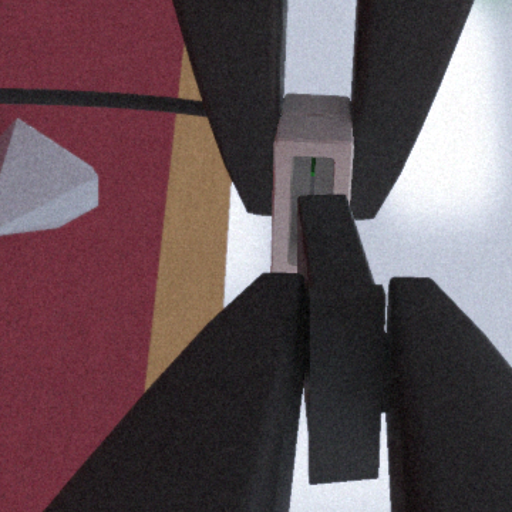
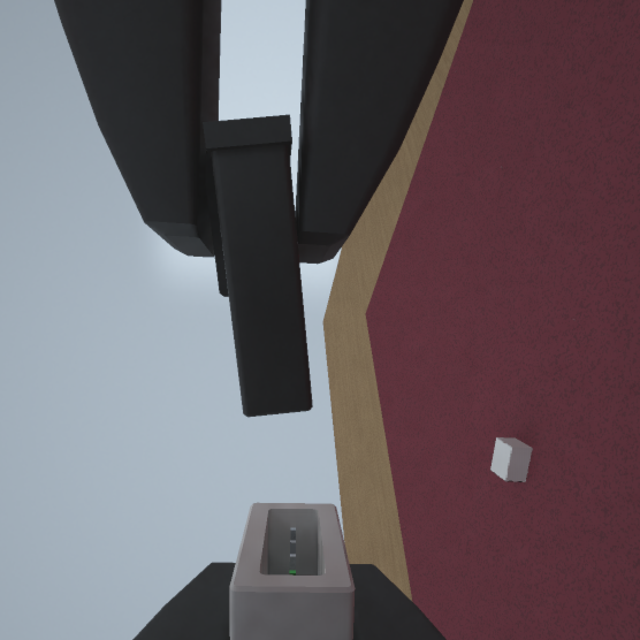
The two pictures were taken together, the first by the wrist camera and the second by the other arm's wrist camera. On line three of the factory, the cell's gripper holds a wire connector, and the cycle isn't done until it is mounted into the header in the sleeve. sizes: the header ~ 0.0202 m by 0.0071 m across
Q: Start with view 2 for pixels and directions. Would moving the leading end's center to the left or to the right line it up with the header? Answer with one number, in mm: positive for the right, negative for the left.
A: 2.0
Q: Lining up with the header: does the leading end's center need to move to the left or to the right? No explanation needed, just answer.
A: Right
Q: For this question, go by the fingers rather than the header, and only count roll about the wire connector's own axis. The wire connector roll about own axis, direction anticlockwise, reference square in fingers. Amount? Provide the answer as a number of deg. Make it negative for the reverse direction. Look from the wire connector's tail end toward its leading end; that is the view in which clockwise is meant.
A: 0.3
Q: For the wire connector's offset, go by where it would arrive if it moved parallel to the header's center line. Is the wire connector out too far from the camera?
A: No
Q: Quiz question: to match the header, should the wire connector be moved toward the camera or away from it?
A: Away from it
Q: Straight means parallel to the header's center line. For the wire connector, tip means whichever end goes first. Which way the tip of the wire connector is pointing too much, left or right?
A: It points too much to the right.
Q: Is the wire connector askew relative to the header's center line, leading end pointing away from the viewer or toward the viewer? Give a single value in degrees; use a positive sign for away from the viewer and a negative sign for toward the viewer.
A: 3.3
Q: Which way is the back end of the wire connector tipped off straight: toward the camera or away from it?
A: The back end is tipped toward the camera.
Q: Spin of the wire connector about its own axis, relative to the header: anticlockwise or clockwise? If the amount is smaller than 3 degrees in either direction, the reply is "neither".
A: neither
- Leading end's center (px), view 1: [321, 260]
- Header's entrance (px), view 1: [310, 213]
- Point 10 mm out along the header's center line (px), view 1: [308, 246]
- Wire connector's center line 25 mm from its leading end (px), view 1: [345, 392]
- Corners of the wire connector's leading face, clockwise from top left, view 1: [296, 194], [347, 192], [344, 322], [296, 325]
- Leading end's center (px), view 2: [277, 395]
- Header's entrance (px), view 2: [293, 536]
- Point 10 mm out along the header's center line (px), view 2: [294, 458]
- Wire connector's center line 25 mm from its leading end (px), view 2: [252, 156]
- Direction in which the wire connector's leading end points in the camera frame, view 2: [0.09, 0.97, 0.22]
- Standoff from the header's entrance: 18.1 mm
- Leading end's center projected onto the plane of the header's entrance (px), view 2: [276, 546]
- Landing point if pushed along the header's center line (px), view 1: [323, 198]
